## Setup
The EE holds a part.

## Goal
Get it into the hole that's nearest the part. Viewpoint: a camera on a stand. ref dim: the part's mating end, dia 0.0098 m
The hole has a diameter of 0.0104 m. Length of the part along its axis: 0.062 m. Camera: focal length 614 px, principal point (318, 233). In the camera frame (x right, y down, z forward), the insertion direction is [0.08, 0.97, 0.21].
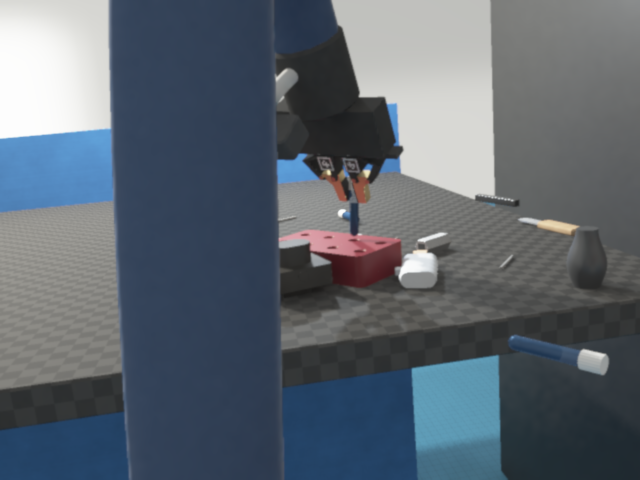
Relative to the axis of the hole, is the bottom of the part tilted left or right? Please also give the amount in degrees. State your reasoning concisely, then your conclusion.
Bottom at (354, 236)
30 mm back along its center line: (354, 207)
If it were straight, that would be at (352, 208)
The difference has a component of 2.3 px right
At about 0.98 px/mm, that's 2.3 / 0.98 = 2.3 mm
Its back end leans asin(2.3 / 30) = 4° that way, so its bottom points left
Answer: left, 4°

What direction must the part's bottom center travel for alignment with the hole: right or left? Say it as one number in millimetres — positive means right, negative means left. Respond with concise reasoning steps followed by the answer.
Bottom at (354, 236), hole at (354, 240)
Gap along the axis ≈ 3.4 mm
Pushed straight in, it lands at (354, 239)
Its miss has a component of 0.3 px right
Scale that way ≈ 0.97 px/mm
Offset = 0.3 / 0.97 = 0.3 mm
Answer: -0.3

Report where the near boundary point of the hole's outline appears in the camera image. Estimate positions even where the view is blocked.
(354, 241)

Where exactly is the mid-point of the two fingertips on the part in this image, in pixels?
(355, 199)

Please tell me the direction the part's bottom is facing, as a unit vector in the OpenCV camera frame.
[0.01, 0.98, 0.21]
